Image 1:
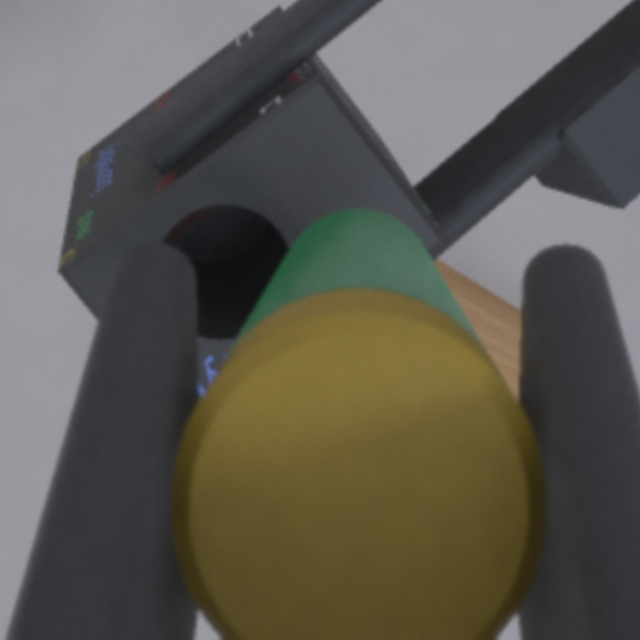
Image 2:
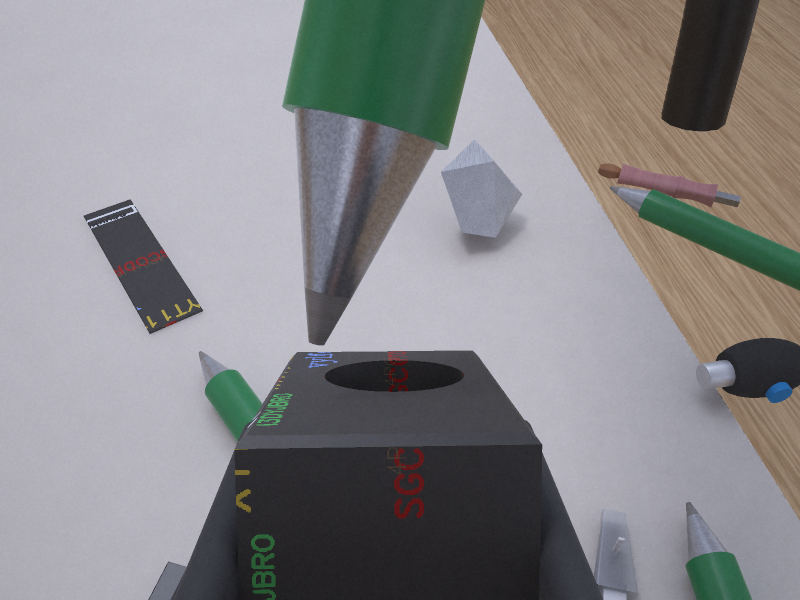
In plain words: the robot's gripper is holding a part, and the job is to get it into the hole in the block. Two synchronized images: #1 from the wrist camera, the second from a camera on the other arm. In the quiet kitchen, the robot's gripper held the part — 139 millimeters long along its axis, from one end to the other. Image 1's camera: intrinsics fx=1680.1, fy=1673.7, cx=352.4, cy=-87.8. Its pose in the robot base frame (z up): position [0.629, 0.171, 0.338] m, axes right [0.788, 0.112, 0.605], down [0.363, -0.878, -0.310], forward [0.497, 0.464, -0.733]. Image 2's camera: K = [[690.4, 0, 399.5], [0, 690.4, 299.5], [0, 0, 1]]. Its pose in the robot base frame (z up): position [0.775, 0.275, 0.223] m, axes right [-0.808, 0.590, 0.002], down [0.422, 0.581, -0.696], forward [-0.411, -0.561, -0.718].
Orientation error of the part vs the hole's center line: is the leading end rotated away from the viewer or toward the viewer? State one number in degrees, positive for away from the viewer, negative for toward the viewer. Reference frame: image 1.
+14
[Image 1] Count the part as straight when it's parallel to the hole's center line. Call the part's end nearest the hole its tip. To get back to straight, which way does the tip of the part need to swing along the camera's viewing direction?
Toward the camera
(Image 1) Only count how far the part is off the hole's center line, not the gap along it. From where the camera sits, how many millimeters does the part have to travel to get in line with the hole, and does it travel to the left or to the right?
17 mm, to the left
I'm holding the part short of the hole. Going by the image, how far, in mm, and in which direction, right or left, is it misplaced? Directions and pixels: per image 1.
17 mm, right
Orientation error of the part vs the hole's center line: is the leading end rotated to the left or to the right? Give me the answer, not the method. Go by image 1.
Right
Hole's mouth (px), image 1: (223, 272)
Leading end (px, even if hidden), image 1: (358, 270)
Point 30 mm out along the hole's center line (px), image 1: (235, 348)
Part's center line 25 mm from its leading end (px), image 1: (358, 287)
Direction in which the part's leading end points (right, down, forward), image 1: [0.00, 0.13, 0.99]
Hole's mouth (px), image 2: (394, 374)
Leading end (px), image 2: (316, 343)
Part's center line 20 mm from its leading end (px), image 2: (358, 161)
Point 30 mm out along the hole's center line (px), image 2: (392, 141)
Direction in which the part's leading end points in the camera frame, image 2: [-0.24, 0.96, 0.13]
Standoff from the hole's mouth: 7 mm
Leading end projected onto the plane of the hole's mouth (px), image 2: (317, 405)
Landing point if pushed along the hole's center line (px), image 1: (351, 255)
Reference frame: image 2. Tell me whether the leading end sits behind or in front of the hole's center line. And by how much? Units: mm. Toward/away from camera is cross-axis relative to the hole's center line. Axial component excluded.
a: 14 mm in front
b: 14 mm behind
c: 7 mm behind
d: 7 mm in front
a
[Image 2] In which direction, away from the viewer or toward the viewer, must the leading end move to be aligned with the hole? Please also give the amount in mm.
14 mm away
